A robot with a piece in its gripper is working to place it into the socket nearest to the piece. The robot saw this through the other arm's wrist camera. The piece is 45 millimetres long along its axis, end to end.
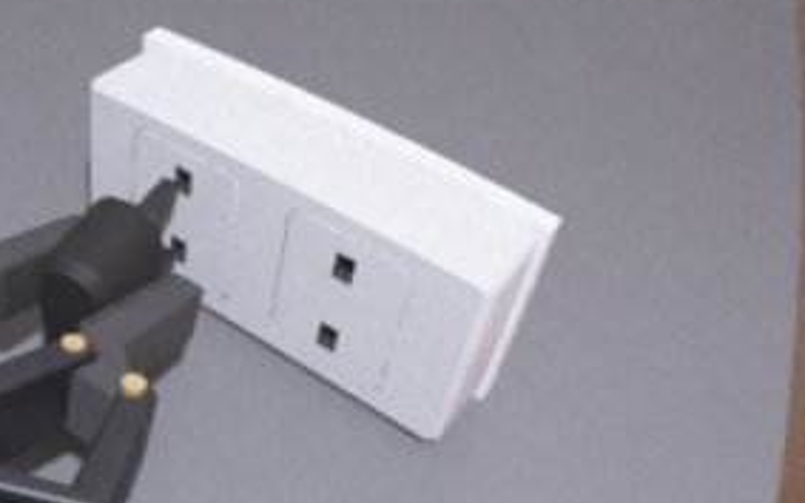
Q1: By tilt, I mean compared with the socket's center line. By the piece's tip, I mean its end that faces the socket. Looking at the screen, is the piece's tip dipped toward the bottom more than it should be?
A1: No
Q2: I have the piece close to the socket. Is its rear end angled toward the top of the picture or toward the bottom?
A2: Bottom
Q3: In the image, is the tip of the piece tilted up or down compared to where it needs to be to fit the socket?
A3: up
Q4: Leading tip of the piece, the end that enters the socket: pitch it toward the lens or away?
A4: Toward the lens
